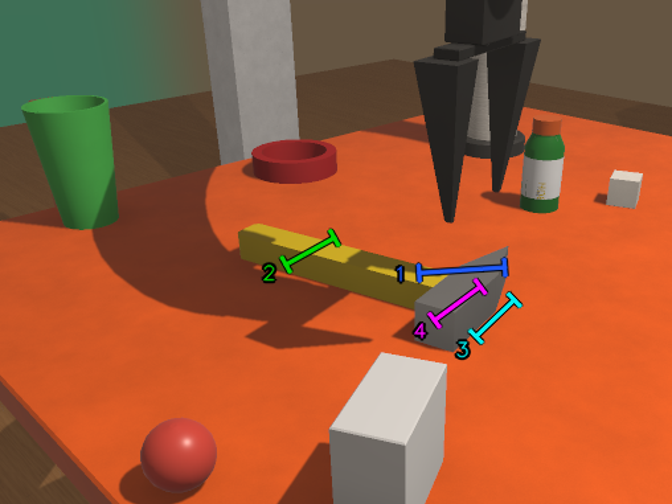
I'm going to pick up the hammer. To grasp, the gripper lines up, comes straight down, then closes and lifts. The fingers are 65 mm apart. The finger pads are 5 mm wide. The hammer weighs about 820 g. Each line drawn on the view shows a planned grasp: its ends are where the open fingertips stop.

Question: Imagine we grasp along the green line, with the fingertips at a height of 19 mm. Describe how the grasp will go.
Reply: It swings in the fingers, since they grip too far from its center of mass.
